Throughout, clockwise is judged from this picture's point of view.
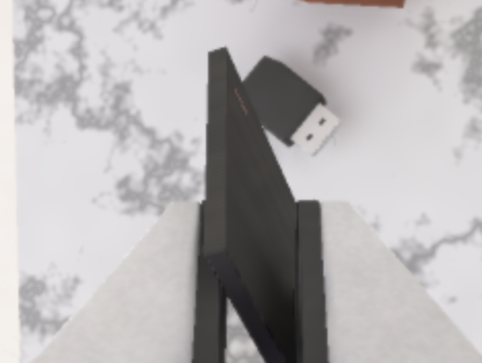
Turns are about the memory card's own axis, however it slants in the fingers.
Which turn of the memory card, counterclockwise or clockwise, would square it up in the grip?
clockwise
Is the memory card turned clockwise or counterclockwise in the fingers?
counterclockwise
